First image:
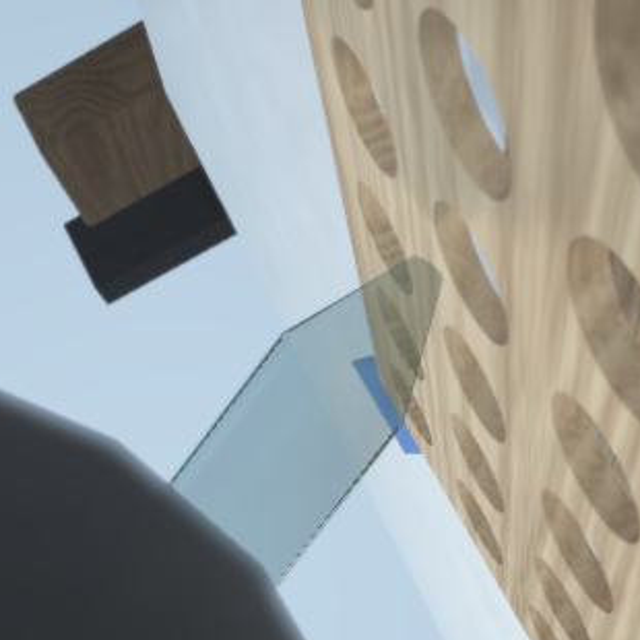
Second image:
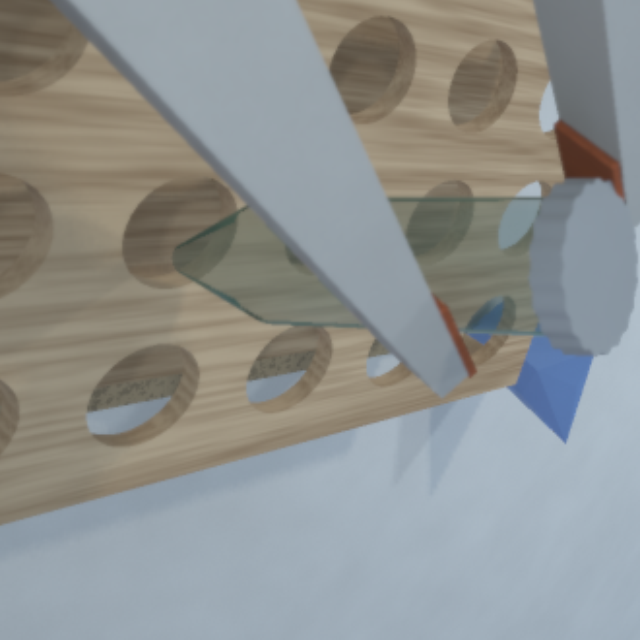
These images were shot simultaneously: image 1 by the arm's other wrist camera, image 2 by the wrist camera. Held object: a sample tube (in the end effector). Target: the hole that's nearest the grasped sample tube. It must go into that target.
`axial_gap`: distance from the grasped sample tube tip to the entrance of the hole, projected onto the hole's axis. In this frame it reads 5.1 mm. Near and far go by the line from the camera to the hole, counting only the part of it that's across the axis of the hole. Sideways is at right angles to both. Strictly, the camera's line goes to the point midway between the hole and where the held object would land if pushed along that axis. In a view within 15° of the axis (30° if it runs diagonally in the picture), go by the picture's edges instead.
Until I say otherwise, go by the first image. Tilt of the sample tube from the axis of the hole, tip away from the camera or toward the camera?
Away
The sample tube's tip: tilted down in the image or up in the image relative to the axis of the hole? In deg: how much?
Up, 25°
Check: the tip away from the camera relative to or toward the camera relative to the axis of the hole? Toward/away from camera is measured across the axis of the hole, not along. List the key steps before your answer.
The first image: tip at (427, 268), hole at (469, 274)
The second image: tip at (184, 259), hole at (182, 233)
Let g be the gap along the axis, d the offset away from the first image's camera, and s the offset downward in the first image
s ≈ -3.5 mm
In the first image it looks 4.7 mm out along the axis: 0.97 g + 0.23 d = 4.7
In the second image it looks 2.8 mm out along the axis: 0.7 g + 0.71 d - 0.01 s = 2.8
Solving: g = 5.1 mm, d = -1.2 mm
So: Toward
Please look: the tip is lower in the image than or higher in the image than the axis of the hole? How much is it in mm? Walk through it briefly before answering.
Tip at (427, 268), hole at (469, 274)
Gap along the axis ≈ 5.1 mm
Pushed straight in, it lands at (461, 250)
Its miss has a component of 25.4 px up in the image
Scale that way ≈ 7.26 px/mm
Offset = 25.4 / 7.26 = 3.5 mm
So: Higher, 3.5 mm
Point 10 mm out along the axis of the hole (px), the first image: (404, 308)
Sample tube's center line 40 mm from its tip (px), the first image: (251, 497)
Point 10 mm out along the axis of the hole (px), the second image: (220, 258)
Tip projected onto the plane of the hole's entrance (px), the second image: (165, 246)
